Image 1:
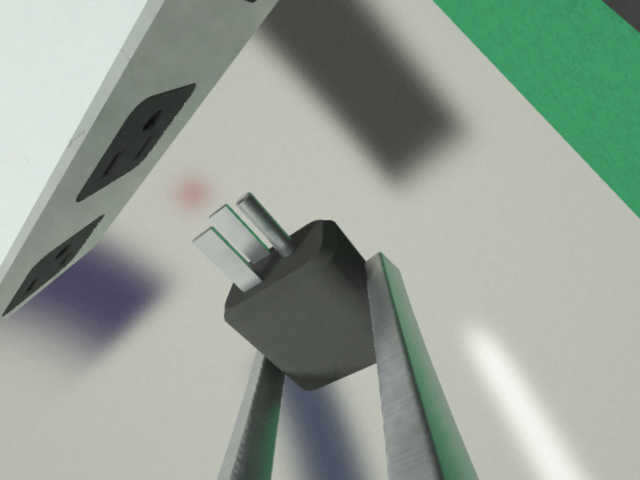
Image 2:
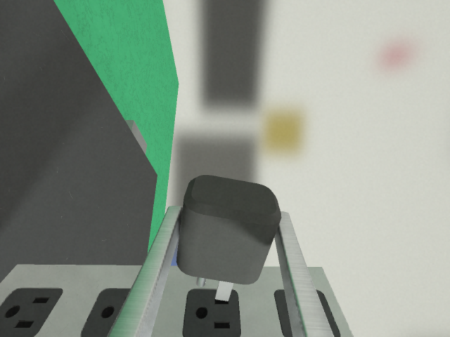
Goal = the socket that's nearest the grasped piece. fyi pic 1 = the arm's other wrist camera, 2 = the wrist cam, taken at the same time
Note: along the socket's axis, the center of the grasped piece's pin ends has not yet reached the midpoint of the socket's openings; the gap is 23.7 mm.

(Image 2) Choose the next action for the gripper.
Swing the grasped piece's rear end 9° left, pivoting on its tip. Twist it 4° counterclockwise, as seen from its rear end. Then slide it straight in.
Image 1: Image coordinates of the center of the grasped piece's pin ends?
[224, 210]
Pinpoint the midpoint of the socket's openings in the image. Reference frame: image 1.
[140, 139]
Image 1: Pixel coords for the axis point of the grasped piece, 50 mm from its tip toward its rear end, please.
[339, 332]
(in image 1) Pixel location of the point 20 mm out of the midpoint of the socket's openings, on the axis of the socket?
[212, 200]
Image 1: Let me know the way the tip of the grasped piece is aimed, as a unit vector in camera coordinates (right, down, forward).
[-0.59, -0.71, -0.38]
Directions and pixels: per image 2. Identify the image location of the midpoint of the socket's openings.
[212, 312]
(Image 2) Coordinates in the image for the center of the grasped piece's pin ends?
[212, 285]
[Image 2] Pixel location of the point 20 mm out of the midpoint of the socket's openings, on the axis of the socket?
[212, 289]
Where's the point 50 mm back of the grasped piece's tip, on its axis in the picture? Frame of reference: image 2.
[231, 205]
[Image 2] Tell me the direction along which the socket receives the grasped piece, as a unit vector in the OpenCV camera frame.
[-0.02, 0.88, 0.48]
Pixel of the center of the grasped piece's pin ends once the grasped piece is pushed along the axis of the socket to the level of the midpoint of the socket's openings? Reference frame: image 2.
[211, 312]
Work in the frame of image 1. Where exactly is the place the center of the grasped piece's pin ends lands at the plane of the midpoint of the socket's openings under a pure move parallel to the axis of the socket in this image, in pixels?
[140, 139]
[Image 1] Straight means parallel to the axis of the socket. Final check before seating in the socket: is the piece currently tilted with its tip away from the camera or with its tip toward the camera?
It is tilted with its tip 6° toward the camera.
